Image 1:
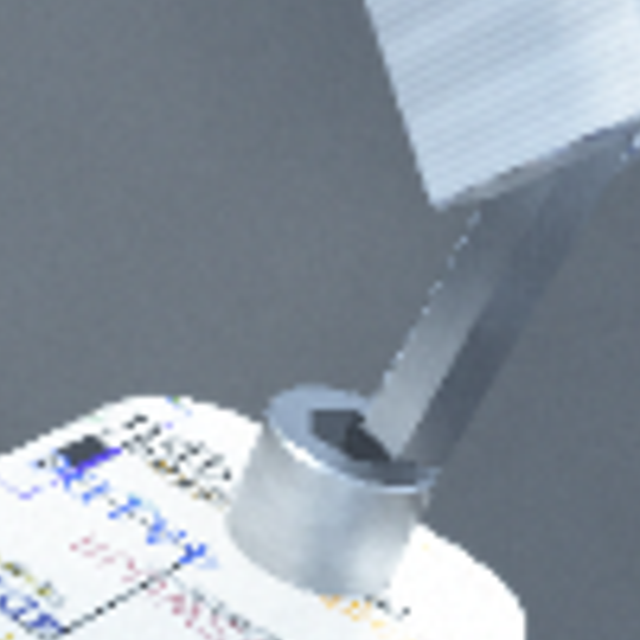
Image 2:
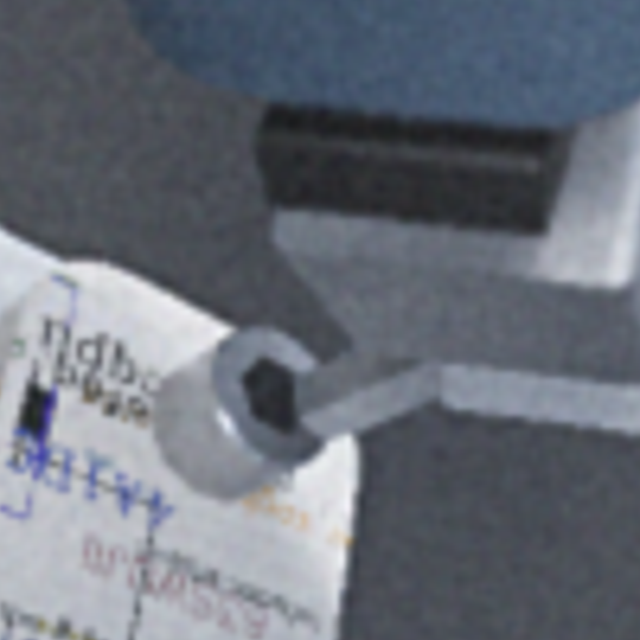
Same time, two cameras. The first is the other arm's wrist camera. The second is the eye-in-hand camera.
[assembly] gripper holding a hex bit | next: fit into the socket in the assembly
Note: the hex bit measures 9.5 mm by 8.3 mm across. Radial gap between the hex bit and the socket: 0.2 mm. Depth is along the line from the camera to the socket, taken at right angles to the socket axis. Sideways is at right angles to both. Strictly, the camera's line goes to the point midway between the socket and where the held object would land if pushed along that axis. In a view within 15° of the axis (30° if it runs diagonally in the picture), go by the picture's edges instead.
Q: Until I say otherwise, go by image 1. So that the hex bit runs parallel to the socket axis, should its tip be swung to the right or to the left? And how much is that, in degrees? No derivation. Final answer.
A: 5 degrees right
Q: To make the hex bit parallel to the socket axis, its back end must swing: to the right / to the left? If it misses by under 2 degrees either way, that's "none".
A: left
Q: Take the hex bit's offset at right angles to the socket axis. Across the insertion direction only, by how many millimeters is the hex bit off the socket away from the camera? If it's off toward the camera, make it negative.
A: -1.4 mm
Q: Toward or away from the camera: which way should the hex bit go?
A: Away from the camera
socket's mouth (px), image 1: (356, 435)
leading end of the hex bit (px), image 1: (403, 440)
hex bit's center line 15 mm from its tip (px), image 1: (479, 306)
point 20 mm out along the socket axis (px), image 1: (436, 245)
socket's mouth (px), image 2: (276, 395)
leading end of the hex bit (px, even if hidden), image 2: (318, 405)
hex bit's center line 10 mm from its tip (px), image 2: (381, 378)
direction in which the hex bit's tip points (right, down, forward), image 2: [-0.76, 0.24, 0.61]
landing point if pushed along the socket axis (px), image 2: (307, 412)
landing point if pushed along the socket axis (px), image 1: (395, 459)
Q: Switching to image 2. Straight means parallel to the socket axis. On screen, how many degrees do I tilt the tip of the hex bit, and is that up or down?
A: 4°, down
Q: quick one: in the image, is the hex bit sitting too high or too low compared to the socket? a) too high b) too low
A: b
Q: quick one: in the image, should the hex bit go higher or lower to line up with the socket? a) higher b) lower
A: a
